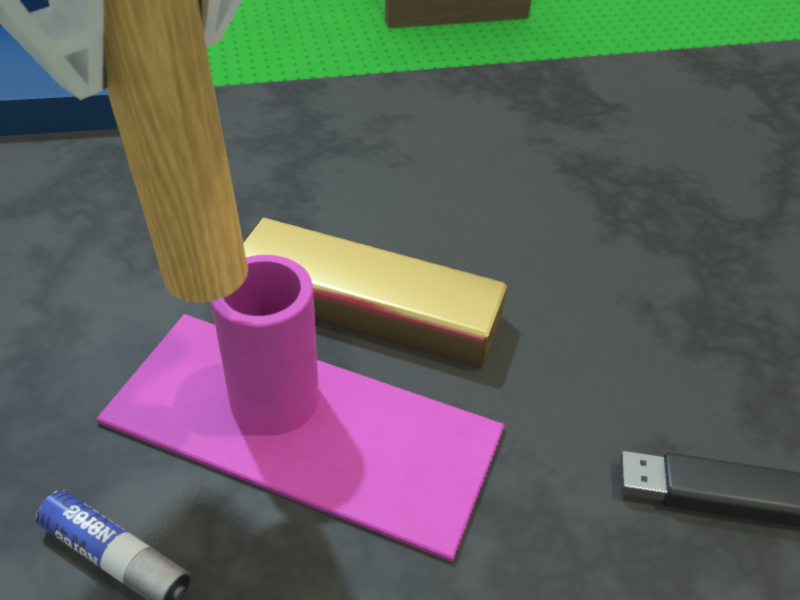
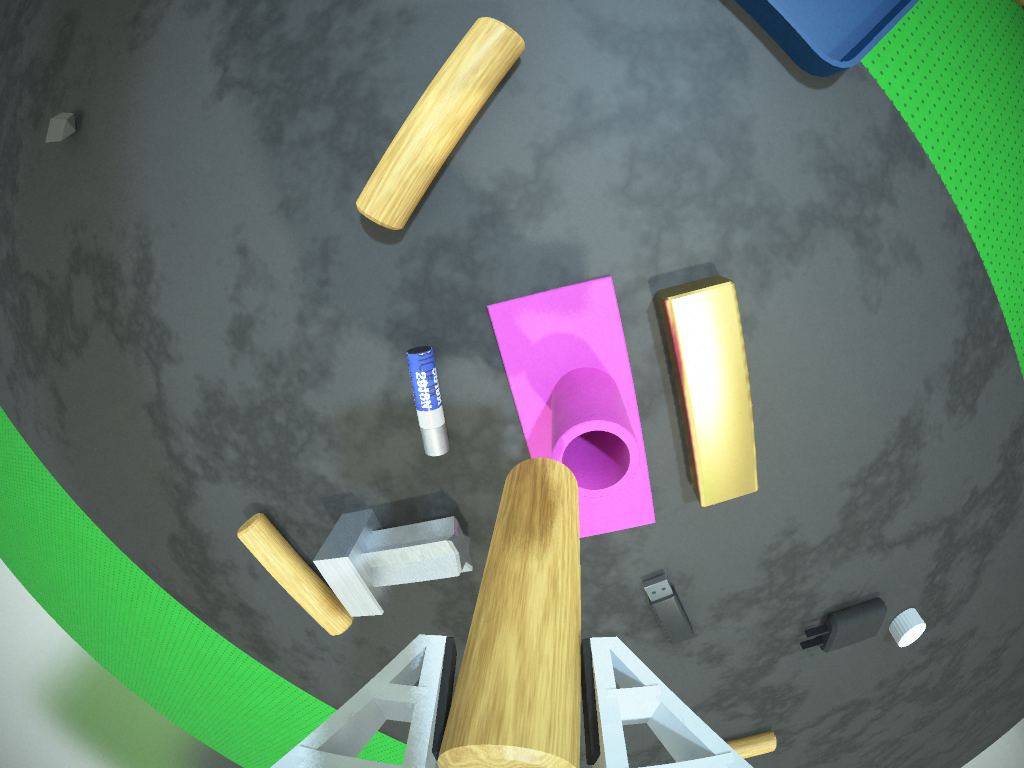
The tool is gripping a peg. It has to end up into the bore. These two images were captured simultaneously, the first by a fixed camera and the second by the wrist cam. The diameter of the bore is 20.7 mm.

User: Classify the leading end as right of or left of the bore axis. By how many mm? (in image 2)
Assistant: 15.9 mm left

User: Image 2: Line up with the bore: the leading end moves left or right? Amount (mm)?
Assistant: 15.9 mm right

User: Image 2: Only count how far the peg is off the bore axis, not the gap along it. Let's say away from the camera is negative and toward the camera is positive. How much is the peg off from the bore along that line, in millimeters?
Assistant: +2.2 mm

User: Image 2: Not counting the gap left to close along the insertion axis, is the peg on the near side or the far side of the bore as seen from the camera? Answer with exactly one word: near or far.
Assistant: near

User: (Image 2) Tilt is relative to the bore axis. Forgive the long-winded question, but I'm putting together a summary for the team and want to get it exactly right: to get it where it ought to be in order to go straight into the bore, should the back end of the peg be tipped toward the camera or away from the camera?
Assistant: Away

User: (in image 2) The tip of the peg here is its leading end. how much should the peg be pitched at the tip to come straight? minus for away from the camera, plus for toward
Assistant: +2°

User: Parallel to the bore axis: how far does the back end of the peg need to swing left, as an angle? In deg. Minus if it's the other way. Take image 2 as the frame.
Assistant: -1
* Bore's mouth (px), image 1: [261, 287]
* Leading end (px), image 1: [207, 277]
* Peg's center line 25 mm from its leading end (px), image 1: [187, 194]
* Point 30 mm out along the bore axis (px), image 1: [250, 197]
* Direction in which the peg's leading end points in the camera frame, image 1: [0.00, 0.70, 0.71]
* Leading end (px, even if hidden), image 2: [541, 487]
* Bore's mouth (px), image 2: [596, 461]
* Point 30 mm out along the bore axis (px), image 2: [605, 522]
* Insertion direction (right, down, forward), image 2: [0.08, -0.35, 0.93]
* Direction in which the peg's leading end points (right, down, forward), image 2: [0.11, -0.33, 0.94]
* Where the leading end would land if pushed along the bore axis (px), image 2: [542, 458]
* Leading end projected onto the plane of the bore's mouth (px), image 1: [215, 321]
